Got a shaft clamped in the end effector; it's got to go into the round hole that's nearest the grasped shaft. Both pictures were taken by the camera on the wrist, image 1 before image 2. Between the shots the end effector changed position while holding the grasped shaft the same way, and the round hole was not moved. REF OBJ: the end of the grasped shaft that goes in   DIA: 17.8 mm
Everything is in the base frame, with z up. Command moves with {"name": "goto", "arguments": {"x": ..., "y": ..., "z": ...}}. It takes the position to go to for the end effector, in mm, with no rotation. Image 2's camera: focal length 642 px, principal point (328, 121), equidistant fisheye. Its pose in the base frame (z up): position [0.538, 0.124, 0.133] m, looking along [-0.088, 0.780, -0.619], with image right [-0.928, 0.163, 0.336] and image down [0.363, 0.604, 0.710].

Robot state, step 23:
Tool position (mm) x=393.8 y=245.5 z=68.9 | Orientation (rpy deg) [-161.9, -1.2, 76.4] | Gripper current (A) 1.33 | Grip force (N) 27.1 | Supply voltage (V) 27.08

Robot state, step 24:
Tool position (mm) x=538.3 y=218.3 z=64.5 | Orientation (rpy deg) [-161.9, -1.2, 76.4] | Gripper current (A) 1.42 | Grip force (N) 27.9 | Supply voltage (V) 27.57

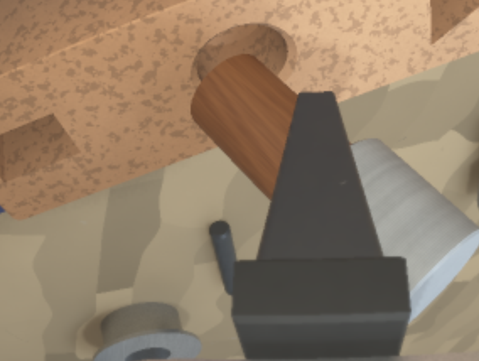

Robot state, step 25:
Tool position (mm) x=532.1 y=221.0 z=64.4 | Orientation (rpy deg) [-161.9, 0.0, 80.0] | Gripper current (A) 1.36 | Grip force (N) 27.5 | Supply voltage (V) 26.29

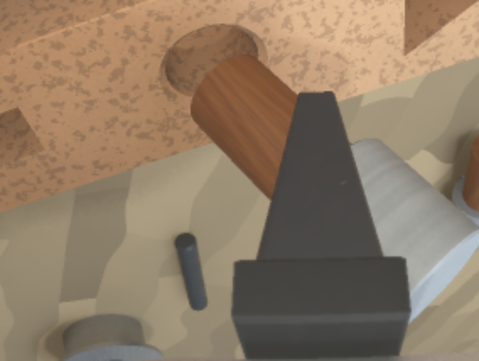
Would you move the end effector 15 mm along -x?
{"name": "goto", "arguments": {"x": 517.1, "y": 221.0, "z": 64.4}}

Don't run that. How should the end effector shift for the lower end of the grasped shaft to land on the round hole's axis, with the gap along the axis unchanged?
{"name": "goto", "arguments": {"x": 533.0, "y": 220.0, "z": 64.4}}

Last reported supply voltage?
26.29 V
